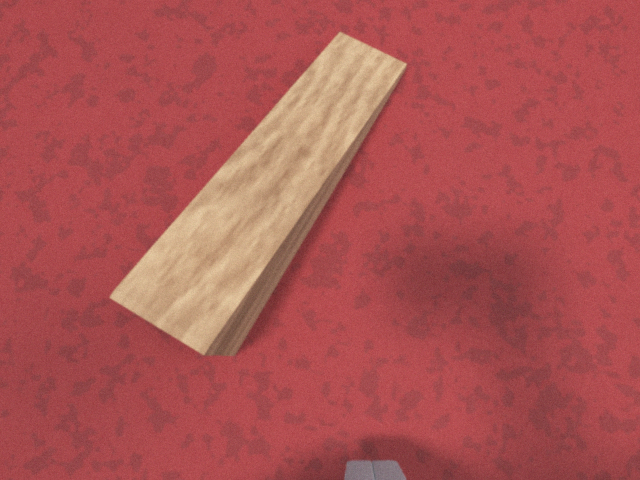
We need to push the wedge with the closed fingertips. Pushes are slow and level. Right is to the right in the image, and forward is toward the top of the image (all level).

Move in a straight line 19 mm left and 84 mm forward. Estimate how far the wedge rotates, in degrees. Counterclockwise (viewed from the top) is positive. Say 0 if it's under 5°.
22
